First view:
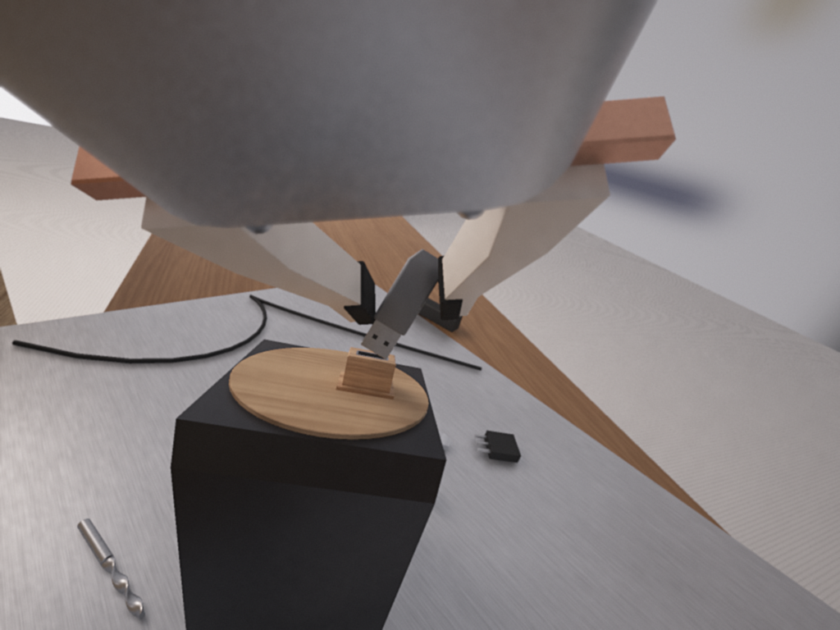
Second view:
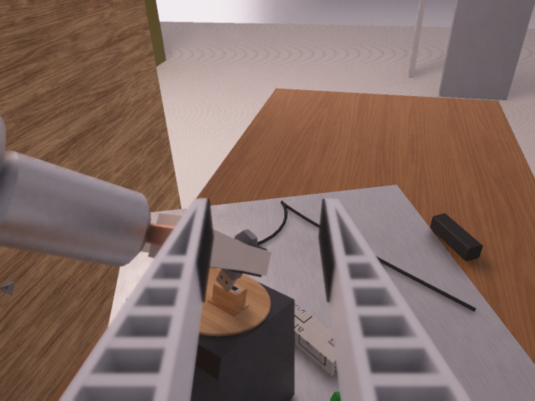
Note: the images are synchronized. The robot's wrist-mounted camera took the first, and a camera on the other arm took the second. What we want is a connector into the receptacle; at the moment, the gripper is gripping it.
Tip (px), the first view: (373, 351)
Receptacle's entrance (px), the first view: (372, 355)
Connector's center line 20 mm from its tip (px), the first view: (399, 309)
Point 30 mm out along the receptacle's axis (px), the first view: (387, 287)
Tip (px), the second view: (223, 285)
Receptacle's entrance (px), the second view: (230, 286)
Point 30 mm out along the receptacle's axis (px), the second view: (234, 247)
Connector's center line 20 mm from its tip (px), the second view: (234, 263)
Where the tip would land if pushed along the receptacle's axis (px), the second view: (222, 290)
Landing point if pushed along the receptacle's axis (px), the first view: (371, 361)
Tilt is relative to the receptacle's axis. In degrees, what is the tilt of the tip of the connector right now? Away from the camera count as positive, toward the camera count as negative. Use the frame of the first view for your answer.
-5.1°
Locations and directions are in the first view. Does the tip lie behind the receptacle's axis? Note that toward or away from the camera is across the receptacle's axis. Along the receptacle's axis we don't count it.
No
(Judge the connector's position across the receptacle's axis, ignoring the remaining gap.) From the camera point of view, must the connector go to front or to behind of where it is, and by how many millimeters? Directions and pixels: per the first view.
To behind, 8.2 mm
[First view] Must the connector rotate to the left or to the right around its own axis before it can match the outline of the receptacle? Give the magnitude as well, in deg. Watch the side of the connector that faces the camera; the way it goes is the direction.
6.2° right
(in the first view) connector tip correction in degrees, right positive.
18.8
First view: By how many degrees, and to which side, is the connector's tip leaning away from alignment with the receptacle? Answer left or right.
18.8 degrees, left
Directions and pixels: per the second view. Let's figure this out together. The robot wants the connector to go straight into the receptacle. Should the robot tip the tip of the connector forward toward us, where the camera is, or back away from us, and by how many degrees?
Forward toward us, 8.1 degrees.
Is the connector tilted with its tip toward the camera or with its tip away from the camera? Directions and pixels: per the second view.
It's tilted 8.1° with its tip away from the camera.
